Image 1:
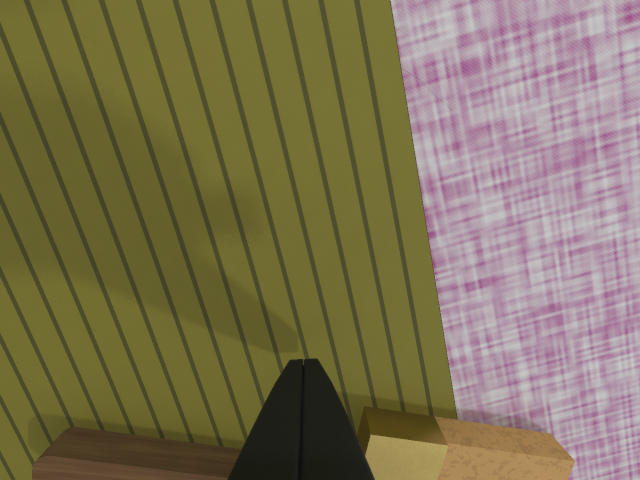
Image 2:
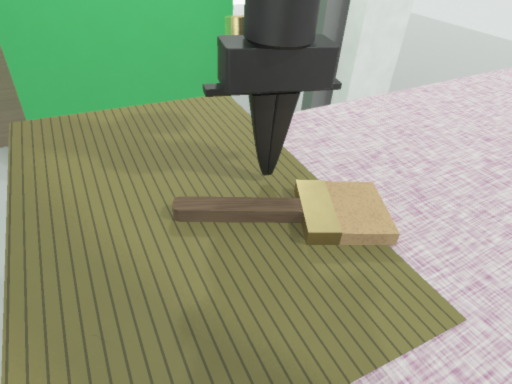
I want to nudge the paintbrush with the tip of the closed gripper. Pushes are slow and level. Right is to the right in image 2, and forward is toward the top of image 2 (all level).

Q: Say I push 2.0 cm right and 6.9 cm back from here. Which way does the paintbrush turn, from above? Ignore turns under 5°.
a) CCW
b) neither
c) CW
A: a
